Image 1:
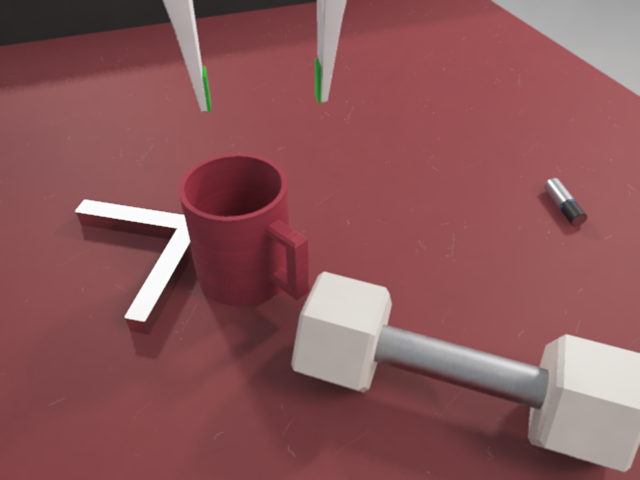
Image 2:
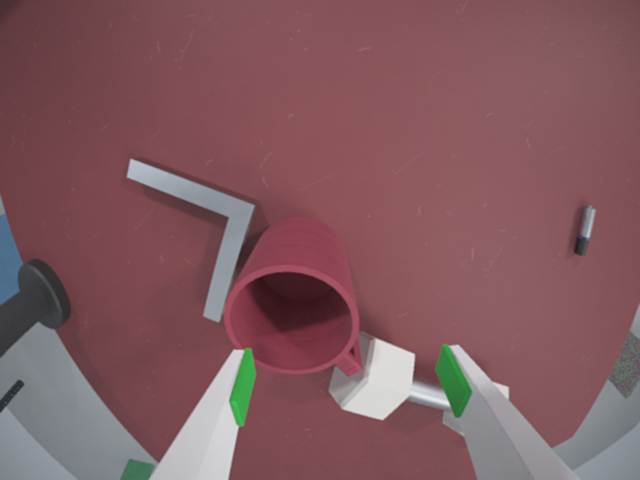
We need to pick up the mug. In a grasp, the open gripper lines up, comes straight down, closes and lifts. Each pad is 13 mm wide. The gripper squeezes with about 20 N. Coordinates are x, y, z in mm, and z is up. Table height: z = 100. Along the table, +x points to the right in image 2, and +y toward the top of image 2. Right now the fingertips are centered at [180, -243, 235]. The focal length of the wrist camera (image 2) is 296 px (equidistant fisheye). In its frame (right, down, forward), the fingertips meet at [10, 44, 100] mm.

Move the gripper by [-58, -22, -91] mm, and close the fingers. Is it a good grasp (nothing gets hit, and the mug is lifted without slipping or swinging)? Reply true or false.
true
